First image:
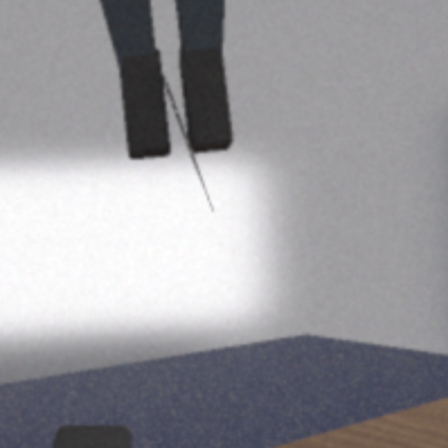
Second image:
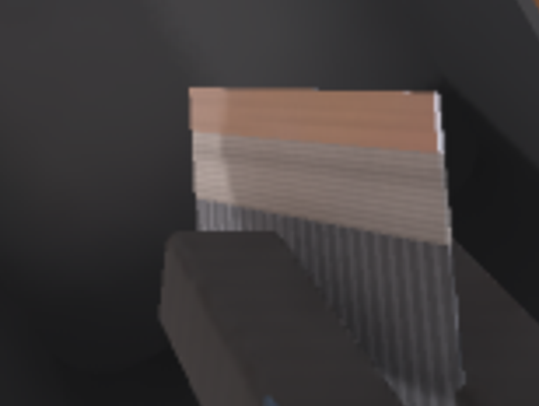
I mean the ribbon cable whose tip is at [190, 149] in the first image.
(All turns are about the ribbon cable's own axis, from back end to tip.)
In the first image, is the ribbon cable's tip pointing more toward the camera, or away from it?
toward
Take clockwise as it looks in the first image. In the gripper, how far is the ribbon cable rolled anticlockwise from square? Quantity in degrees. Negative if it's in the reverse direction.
15
